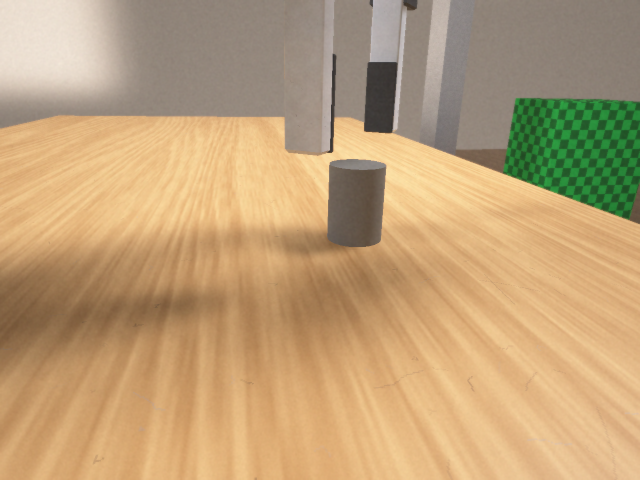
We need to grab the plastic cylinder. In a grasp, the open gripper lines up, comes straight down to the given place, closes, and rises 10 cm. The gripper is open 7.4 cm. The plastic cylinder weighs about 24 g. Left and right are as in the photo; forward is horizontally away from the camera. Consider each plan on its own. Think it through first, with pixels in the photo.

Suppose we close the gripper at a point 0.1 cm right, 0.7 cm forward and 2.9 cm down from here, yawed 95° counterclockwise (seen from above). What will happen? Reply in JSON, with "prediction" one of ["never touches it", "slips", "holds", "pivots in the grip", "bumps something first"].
Open fingertips: [283, 188] and [423, 205]
Their height above the table: 2.5 cm
Way in: clear.
The fingers overlap it by 1.5 cm from their tips.
Width at the pads: 2.8 cm
Once gripped, the pads press on it about 5° from head-on.
Weight: about 24 g
Center of mass: [355, 201], 0.9 cm horizontally from the middle of where it's gripped
The pads can hold that.
Answer: {"prediction": "holds"}

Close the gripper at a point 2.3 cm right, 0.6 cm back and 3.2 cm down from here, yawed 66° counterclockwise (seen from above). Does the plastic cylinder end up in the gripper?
Open fingertips: [343, 194] and [463, 230]
Their height above the table: 2.2 cm
Way in: a finger hits the plastic cylinder at [333, 162].
Answer: No

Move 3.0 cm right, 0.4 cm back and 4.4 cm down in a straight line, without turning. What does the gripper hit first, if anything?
Path of the gripper's tip: [351, 140] to [409, 233]
Height above the table: 5.3 cm to 0.9 cm
Nothing is in the way.
Answer: Nothing

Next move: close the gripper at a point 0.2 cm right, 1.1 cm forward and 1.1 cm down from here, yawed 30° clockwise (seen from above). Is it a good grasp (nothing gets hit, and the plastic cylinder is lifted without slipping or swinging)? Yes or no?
Open fingertips: [287, 166] and [406, 154]
Their height above the table: 4.2 cm
Way in: clear.
Between the pads: nothing. They close 0.3 cm short of it.
Answer: No

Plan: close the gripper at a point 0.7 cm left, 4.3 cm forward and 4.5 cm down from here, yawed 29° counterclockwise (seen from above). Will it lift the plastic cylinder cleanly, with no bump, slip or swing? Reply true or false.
Open fingertips: [327, 192] and [335, 227]
Their height above the table: 0.8 cm
Way in: a finger hits the plastic cylinder at [336, 167].
Answer: false

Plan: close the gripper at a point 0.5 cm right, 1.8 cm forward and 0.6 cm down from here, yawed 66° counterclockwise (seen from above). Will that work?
Open fingertips: [311, 138] and [415, 157]
Their height above the table: 4.8 cm
Way in: clear.
Between the pads: nothing. They close 0.8 cm short of it.
Answer: No
